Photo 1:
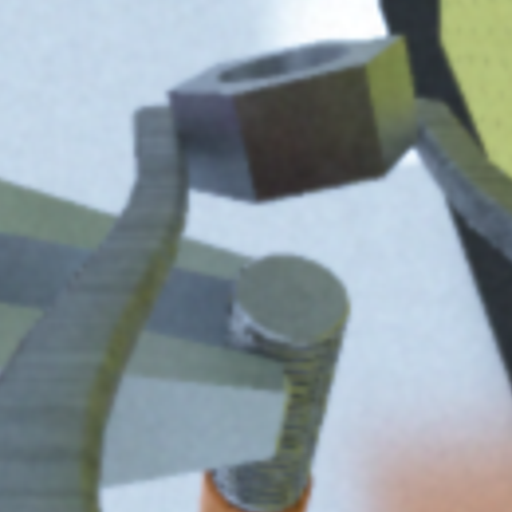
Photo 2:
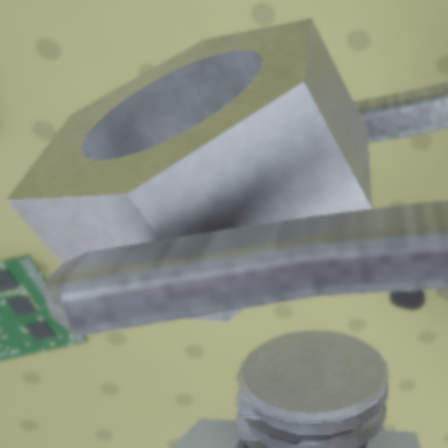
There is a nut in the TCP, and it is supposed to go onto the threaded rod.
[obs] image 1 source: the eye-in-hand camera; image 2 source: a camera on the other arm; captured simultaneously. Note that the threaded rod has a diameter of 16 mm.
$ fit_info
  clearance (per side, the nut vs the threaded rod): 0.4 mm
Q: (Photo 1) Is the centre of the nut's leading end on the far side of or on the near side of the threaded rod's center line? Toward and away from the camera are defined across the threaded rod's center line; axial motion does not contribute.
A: far side
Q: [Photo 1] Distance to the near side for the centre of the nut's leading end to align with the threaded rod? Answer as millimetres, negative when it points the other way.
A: +7.3
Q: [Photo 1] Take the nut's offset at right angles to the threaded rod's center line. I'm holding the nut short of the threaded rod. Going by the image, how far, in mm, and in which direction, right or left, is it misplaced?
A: 1.2 mm, left
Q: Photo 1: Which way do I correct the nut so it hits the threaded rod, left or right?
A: right
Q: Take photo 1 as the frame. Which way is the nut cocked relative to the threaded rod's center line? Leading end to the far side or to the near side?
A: near side
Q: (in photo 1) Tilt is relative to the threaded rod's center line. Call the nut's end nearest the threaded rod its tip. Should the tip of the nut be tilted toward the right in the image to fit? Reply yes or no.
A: no
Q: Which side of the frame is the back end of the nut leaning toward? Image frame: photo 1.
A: Left
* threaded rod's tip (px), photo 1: (290,293)
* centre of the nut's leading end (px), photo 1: (303,166)
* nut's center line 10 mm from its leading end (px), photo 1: (288,91)
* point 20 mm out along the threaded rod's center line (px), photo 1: (311,183)
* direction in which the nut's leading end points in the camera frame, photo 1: [0.25, 0.95, 0.20]
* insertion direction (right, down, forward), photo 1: [0.05, 0.75, 0.65]
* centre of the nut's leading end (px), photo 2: (249,215)
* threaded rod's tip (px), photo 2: (315,367)
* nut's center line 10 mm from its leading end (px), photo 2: (195,133)
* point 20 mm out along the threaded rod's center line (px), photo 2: (328,187)
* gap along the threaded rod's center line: 16.2 mm
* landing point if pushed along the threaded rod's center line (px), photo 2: (244,360)
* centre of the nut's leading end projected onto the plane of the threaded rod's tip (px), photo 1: (288,253)
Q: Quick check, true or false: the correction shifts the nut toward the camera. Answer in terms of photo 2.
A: True
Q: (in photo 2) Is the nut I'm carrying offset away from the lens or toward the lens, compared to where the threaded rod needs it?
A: It's offset away from the lens.
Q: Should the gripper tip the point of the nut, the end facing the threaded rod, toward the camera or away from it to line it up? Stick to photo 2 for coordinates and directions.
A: Toward the camera
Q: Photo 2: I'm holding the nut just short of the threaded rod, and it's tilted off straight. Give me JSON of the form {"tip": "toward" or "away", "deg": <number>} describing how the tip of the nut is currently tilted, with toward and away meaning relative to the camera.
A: {"tip": "away", "deg": 12}
